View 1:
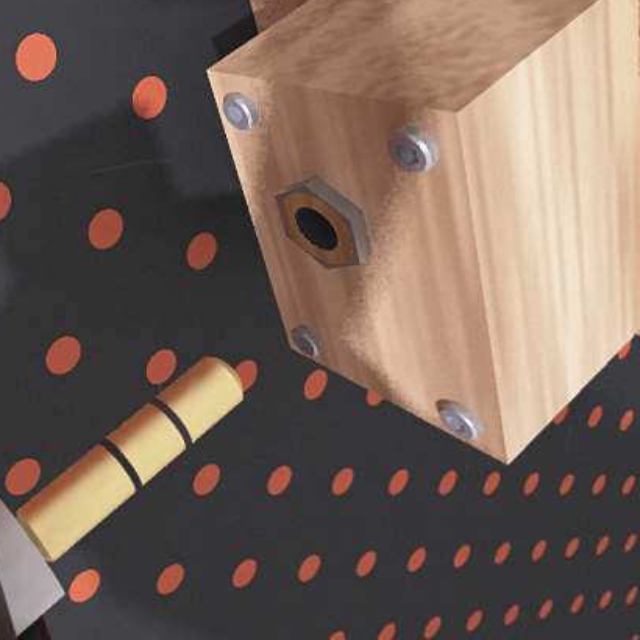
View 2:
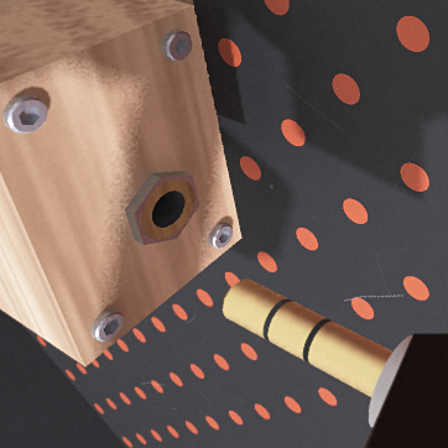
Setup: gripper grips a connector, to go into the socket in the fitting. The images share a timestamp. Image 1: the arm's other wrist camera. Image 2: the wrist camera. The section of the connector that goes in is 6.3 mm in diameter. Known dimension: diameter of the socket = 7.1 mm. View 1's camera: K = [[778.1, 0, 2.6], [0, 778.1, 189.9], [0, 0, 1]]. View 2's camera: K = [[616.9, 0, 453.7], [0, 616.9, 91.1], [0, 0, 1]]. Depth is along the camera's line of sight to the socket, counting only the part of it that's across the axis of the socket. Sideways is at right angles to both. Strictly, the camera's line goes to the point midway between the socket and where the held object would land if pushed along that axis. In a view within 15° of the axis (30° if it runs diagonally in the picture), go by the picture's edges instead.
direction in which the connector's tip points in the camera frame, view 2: [-0.88, -0.25, 0.41]
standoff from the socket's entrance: 26 mm

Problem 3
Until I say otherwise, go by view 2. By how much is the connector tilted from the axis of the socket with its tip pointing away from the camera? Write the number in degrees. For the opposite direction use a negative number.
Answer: 0
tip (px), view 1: (228, 374)
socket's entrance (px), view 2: (168, 209)
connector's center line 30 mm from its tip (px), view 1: (27, 542)
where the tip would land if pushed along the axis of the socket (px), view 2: (124, 238)

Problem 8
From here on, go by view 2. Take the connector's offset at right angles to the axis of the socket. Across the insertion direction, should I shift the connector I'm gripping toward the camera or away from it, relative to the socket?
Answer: I should shift it away from the camera.

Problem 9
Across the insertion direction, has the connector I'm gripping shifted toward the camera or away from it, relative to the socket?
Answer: It has shifted toward the camera.
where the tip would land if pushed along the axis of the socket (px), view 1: (374, 251)
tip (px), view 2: (234, 296)
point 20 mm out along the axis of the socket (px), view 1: (210, 312)
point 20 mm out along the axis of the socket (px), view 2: (248, 247)
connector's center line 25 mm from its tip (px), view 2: (365, 365)
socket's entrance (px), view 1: (316, 228)

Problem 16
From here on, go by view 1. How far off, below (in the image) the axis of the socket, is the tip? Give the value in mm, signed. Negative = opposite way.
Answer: 7

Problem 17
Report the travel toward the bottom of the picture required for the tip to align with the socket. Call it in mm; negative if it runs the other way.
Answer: -7

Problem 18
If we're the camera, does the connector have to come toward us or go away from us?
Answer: away from us

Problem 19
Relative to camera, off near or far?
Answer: Near
